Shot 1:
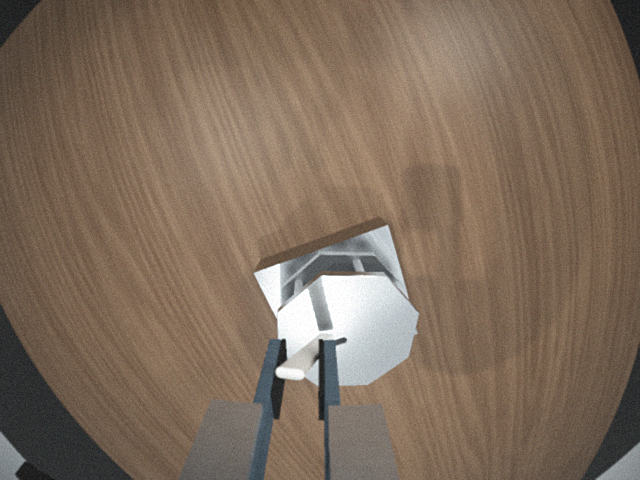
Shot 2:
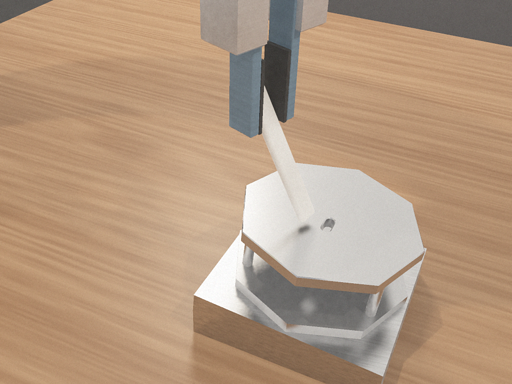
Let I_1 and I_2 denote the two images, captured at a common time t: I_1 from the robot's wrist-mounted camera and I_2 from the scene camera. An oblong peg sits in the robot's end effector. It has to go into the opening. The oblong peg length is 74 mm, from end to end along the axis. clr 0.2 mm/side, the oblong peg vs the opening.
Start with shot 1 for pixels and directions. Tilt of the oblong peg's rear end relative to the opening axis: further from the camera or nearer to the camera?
Nearer
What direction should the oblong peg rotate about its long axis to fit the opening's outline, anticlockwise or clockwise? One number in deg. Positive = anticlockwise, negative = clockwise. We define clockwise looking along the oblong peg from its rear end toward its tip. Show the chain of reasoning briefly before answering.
Across its tip, its midline runs from (317, 335) to (334, 336)
Matched to the opening, that would run from (318, 338) to (334, 333)
So it's rolled about 20° clockwise
Answer: 20
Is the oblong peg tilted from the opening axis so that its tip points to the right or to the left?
Right
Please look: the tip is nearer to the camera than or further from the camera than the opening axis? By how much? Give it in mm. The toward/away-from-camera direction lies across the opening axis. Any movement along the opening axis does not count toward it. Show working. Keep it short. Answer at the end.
Shot 1: tip at (326, 336), opening at (338, 342)
Shot 2: tip at (306, 216), opening at (328, 224)
Let g be the gap along the axis, d the offset away from shot 1's camera, and s the offset to the right in shot 1
s ≈ -6.5 mm
In shot 1 it looks -4.1 mm out along the axis: 0.62 g + 0.78 d + 0.02 s = -4.1
In shot 2 it looks 1.1 mm out along the axis: 0.77 g - 0.27 d + 0.58 s = 1.1
Solving: g = 3.6 mm, d = -7.9 mm
Answer: Nearer, 7.9 mm
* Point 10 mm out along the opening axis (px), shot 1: (340, 353)
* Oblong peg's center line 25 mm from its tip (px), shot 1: (318, 344)
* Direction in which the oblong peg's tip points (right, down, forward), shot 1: [0.18, 0.15, 0.97]
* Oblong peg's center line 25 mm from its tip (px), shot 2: (287, 168)
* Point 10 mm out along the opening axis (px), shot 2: (332, 207)
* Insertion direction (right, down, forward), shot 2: [-0.11, 0.78, 0.61]
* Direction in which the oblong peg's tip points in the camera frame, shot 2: [0.37, 0.83, 0.42]
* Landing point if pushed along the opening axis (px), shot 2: (305, 222)
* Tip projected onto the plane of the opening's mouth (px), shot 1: (326, 332)
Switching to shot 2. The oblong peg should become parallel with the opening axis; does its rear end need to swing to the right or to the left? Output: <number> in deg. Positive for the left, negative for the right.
-29
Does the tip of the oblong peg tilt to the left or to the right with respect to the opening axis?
Right
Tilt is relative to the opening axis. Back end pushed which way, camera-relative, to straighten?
Toward the camera.
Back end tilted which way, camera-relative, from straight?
Away from the camera.
